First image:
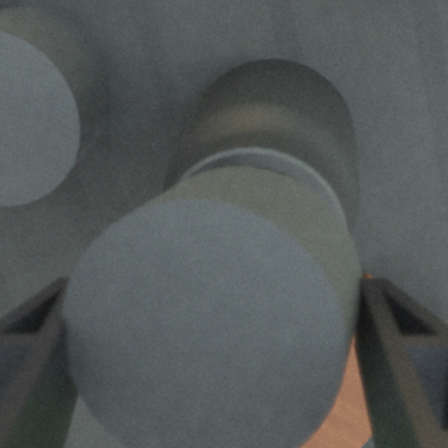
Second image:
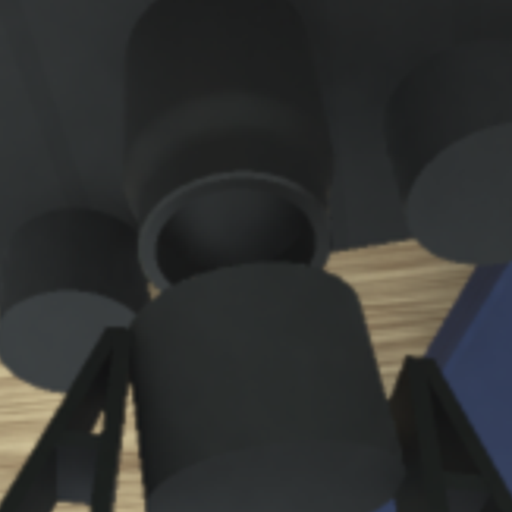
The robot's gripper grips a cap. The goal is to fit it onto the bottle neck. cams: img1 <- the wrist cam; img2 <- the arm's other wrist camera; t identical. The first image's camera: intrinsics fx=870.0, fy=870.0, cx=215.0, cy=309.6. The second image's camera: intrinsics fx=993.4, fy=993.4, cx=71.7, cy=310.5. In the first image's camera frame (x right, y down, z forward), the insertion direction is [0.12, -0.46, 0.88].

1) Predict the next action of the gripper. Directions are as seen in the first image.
Tilt the cap's back end 8° right and 9° away from the camera, pivoting on its leading end. Then push it straight on.

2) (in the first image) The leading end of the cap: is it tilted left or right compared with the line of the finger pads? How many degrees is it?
right, 11°
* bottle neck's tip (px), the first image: x=252, y=240
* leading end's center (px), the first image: x=242, y=284
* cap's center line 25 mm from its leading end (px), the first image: x=204, y=336
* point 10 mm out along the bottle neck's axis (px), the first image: x=247, y=264
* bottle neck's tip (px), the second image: x=234, y=250
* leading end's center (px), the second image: x=242, y=329
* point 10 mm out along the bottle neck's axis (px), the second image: x=238, y=292
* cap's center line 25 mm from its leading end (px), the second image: x=270, y=476
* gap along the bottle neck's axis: 18.0 mm
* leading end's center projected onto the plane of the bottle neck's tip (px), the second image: x=234, y=251
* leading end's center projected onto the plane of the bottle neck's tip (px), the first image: x=252, y=239
